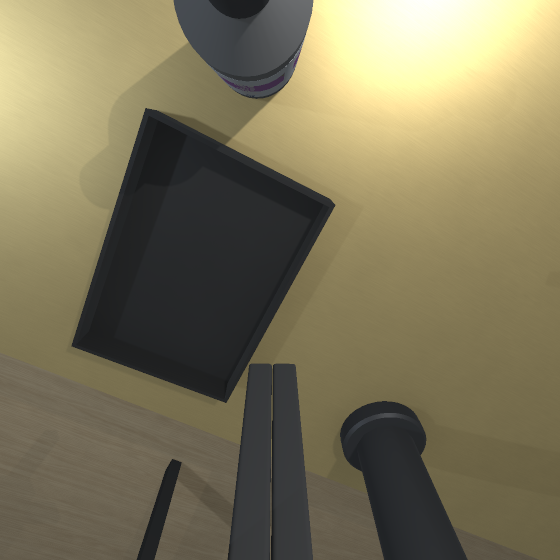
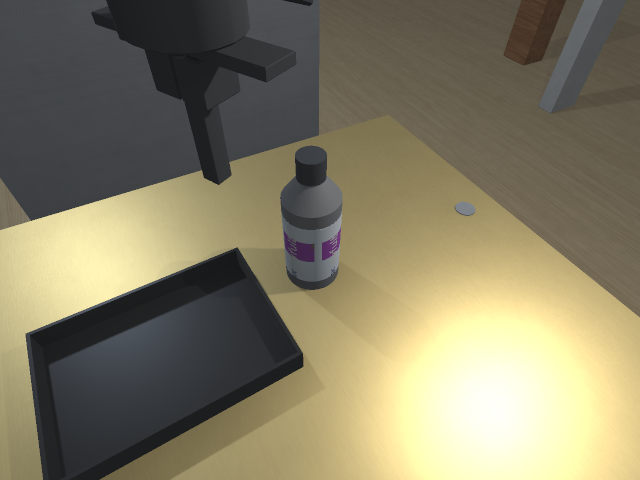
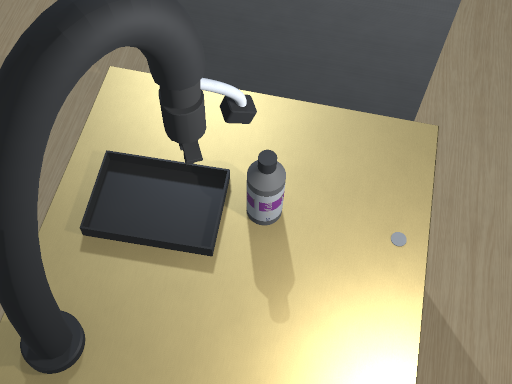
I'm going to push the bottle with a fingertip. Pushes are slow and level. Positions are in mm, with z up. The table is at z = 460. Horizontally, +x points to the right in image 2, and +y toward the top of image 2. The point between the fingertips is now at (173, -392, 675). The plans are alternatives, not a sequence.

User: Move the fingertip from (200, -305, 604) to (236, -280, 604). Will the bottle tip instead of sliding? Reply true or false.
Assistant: true

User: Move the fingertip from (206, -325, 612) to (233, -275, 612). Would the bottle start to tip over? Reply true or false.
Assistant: true

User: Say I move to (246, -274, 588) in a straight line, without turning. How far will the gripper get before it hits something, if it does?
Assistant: About 115 mm

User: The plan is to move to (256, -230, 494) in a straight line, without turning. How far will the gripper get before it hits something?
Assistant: About 130 mm

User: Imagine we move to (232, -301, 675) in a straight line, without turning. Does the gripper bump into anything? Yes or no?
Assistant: No
